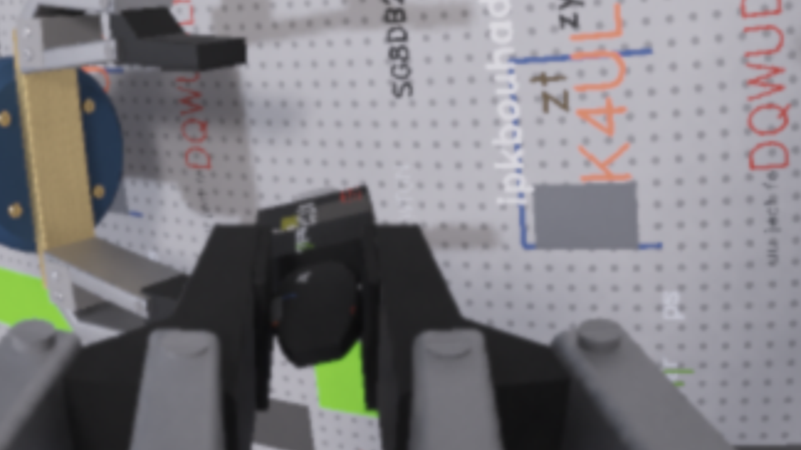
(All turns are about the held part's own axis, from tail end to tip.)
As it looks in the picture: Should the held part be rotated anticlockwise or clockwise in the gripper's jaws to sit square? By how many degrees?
clockwise, 15°
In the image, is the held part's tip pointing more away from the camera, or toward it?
away
